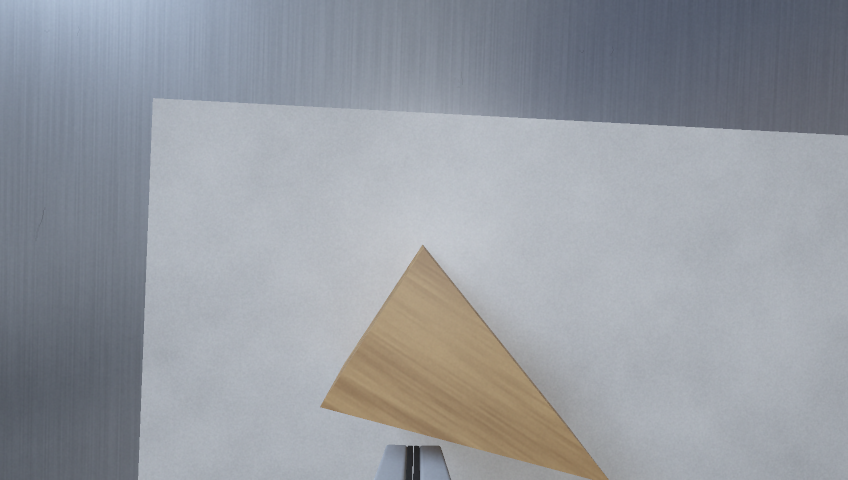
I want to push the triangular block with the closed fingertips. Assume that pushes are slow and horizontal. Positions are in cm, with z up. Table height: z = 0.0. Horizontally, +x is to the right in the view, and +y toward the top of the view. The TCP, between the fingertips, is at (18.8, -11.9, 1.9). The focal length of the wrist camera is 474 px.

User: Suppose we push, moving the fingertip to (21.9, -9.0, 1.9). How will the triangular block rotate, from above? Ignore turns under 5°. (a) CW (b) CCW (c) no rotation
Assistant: b
